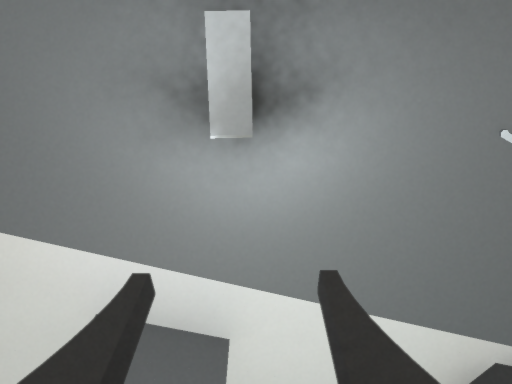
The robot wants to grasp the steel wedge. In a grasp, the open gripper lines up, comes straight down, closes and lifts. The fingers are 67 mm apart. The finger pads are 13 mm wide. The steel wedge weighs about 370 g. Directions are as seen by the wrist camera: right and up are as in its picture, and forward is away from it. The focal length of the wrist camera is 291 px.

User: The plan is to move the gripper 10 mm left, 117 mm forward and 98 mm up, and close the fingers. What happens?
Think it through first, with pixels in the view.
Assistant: Open fingertips: (191, 116) and (274, 115)
Their height above the table: 13 mm
Way in: clear.
The fingers overlap it by 17 mm from their tips.
Width at the pads: 31 mm
Once gripped, the pads press on it head-on.
Weight: about 370 g
Center of mass: (231, 91), 19 mm horizontally from the middle of where it's gripped
The pads can hold that.
Answer: It's held firmly, and lifts cleanly.
